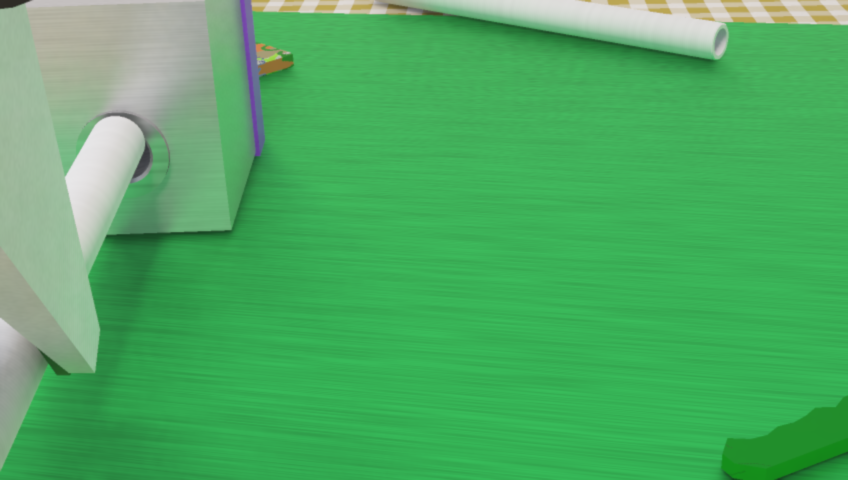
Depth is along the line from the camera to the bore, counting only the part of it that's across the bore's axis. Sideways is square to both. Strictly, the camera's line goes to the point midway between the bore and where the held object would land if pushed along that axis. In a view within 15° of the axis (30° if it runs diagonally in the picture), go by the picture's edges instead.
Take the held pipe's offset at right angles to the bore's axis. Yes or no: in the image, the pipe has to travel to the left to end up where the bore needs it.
No
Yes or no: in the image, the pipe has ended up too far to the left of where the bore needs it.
Yes
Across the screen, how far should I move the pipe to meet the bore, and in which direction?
2.1 mm to the right
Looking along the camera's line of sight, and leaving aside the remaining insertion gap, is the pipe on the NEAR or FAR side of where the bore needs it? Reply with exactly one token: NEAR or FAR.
NEAR
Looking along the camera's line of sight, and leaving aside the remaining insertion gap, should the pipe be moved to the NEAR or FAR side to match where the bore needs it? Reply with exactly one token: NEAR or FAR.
FAR
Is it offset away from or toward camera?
Toward
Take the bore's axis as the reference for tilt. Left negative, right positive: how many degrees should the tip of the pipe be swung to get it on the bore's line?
2°
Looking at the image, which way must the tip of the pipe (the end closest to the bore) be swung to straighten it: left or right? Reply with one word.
right
